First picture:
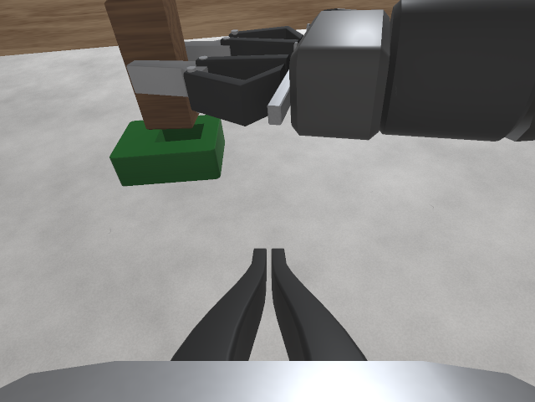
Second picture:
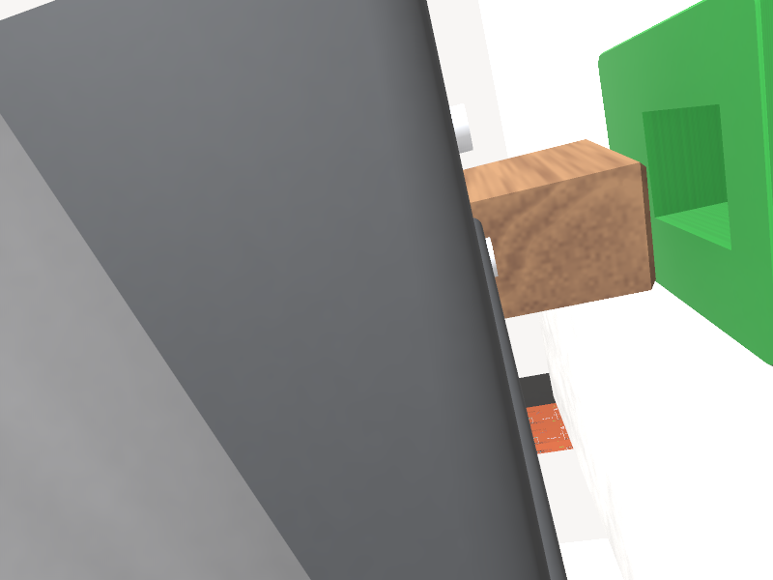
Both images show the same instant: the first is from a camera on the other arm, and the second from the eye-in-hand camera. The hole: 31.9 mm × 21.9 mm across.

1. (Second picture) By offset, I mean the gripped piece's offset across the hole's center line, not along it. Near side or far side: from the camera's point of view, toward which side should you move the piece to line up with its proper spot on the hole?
Near side
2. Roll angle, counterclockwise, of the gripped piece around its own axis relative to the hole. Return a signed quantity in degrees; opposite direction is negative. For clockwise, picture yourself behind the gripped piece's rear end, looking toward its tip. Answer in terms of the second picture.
-6
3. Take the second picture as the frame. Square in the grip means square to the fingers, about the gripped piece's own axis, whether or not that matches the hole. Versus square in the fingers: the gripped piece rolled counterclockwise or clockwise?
counterclockwise
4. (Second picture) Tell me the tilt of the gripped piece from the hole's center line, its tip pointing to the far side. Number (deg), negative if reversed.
0
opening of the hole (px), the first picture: (180, 132)
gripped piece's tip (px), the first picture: (174, 122)
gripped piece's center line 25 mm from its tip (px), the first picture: (164, 86)
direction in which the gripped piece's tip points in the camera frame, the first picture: [0.07, 0.76, 0.65]
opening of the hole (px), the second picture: (680, 171)
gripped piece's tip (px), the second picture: (621, 204)
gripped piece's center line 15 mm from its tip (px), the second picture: (539, 223)
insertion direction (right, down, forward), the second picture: [0.96, -0.21, -0.19]
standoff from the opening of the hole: 10.2 mm
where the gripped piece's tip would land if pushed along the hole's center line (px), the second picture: (680, 191)
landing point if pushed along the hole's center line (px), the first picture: (177, 135)
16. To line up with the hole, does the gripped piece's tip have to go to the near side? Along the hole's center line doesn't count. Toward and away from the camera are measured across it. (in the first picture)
no
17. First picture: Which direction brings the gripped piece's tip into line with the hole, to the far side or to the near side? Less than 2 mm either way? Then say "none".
far side
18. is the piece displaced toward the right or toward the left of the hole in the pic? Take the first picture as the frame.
toward the left
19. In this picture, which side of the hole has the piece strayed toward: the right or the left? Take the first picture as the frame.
It has strayed toward the left.
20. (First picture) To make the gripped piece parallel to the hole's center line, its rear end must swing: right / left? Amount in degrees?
0 degrees
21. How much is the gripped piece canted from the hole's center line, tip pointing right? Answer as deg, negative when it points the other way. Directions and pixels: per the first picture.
0
